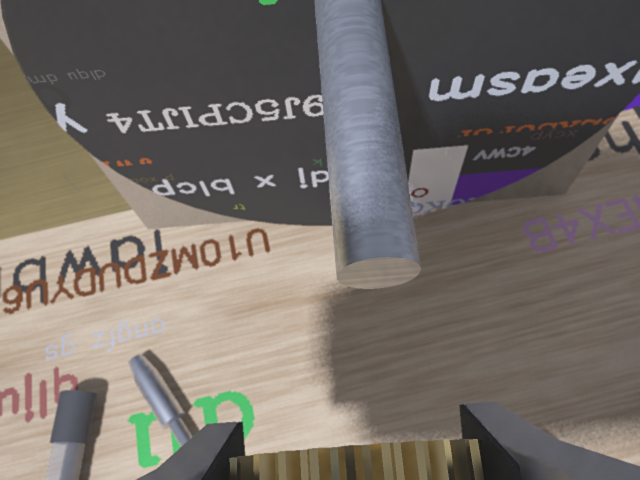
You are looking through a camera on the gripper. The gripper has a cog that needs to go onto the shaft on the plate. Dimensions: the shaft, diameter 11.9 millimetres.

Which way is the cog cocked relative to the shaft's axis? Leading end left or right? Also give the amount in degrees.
0 degrees
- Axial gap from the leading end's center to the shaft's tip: 22 mm
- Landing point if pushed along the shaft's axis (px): (342, 309)
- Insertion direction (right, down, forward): [-0.06, -0.90, 0.42]
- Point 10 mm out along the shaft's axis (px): (386, 343)
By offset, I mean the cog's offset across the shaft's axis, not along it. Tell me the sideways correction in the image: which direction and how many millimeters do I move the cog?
Right, 6 mm
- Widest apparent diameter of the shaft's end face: 84 px
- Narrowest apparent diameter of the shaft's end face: 30 px
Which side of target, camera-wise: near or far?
Far.
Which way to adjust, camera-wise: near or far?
Near.
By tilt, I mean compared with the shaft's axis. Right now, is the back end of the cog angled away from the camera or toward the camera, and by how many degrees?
Away from the camera, 3 degrees
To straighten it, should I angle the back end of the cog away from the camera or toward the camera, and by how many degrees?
Toward the camera, 3 degrees
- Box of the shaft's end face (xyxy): [336, 257, 420, 288]
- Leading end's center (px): (353, 450)
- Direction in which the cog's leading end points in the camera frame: [-0.07, -0.92, 0.38]
